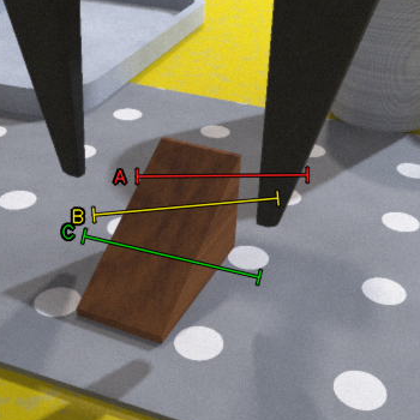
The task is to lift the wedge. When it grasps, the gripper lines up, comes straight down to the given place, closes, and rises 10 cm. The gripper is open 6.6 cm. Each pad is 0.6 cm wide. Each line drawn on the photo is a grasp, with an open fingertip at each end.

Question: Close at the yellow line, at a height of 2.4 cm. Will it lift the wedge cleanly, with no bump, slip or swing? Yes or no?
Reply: No
